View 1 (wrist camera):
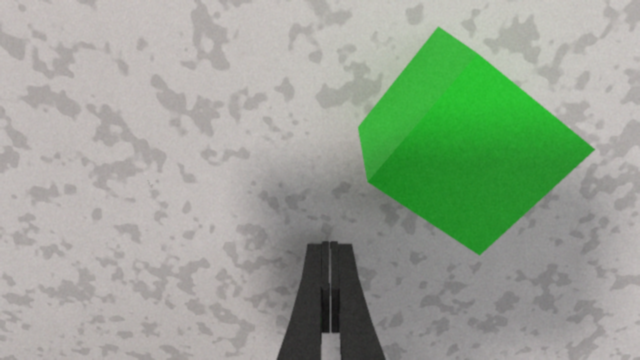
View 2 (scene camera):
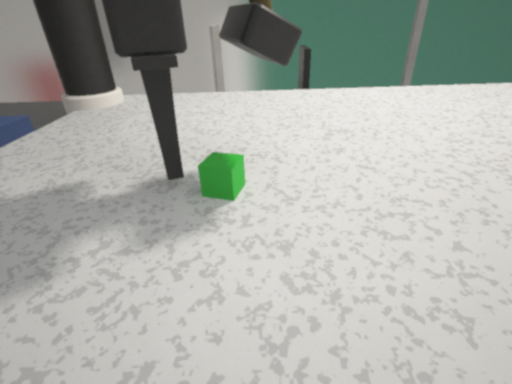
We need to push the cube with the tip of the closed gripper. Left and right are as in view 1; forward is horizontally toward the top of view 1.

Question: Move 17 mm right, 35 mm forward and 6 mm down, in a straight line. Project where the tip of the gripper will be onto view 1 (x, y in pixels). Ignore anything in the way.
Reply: [414, 108]

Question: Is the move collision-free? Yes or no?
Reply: No
